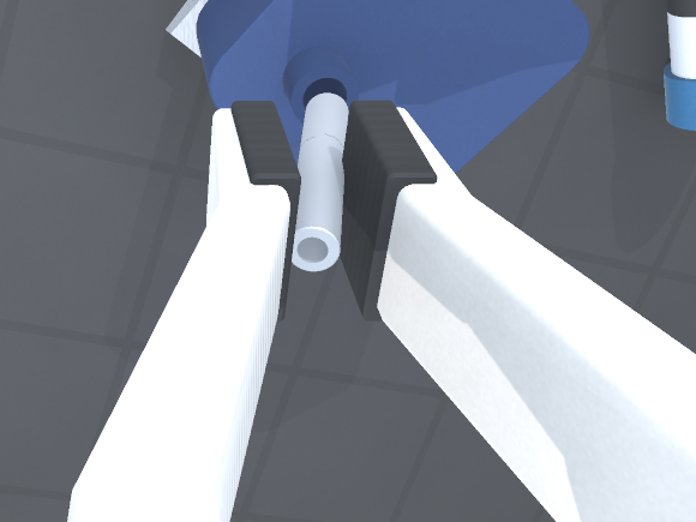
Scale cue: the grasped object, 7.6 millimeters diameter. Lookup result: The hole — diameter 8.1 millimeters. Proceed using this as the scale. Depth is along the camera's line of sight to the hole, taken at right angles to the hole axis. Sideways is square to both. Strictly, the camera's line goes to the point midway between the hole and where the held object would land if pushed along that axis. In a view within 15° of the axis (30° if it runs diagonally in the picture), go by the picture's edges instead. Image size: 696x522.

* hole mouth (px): (324, 98)
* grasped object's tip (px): (326, 112)
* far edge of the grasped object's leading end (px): (334, 130)
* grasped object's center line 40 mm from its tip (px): (314, 227)
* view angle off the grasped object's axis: 25 degrees
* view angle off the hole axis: 28 degrees
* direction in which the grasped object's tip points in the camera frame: [0.21, -0.53, 0.82]
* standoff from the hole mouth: 3.7 mm
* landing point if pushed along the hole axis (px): (322, 103)
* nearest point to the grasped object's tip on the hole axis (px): (329, 106)
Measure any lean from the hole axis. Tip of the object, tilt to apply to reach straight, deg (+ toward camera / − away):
7°
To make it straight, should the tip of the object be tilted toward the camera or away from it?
The tip should be tilted 7° toward the camera.
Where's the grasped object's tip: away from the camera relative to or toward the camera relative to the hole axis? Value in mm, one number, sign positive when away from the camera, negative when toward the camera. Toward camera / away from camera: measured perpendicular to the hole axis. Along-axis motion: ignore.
0.8
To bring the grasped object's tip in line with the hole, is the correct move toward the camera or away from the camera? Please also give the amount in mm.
toward, 0.8 mm
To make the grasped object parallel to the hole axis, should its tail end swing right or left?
right
